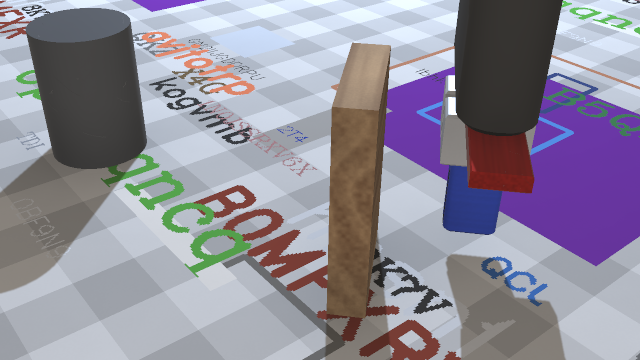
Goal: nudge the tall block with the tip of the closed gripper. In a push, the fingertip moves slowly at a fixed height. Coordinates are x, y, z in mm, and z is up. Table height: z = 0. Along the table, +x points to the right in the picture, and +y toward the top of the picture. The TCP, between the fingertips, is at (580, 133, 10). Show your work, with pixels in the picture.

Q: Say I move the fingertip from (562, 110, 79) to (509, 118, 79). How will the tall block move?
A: Center of mass: (358, 180)
Path: (451, 102) to (298, 90)
The push is 79 mm up, and the edge of the base is 7 mm past the center of mass.
Tipping takes table friction over about 0.1, and most tables have more.
Answer: It starts to tip over.
